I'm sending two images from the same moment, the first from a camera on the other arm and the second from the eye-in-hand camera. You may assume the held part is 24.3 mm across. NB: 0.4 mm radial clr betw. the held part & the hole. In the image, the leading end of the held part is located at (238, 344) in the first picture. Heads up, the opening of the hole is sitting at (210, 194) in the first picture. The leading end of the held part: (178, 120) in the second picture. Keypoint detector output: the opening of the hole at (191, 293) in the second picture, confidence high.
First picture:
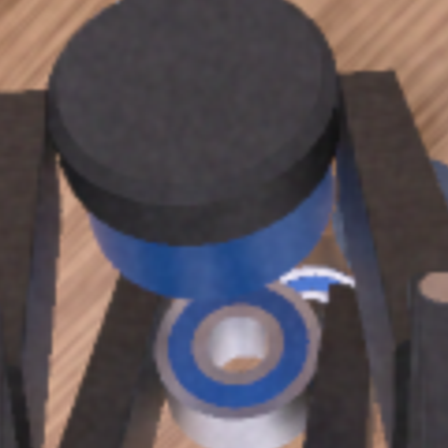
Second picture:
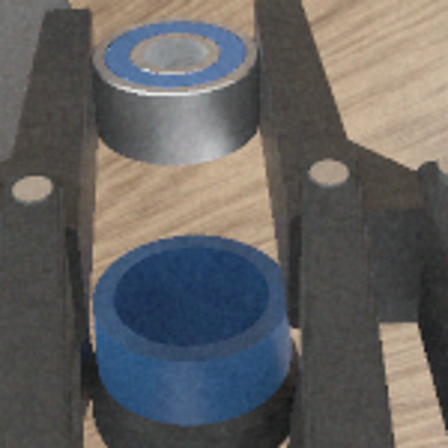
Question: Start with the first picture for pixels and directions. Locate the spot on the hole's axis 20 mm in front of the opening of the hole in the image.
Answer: (226, 278)
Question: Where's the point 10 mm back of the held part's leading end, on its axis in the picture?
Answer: (244, 378)
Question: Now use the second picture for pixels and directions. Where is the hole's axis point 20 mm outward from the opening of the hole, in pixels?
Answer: (186, 189)
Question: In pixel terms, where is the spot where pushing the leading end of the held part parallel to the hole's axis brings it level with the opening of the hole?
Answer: (187, 303)
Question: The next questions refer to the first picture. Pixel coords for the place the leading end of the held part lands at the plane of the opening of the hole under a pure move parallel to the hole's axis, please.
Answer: (213, 209)
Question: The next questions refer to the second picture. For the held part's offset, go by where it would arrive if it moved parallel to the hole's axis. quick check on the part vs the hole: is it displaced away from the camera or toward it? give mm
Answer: toward the camera, 2 mm
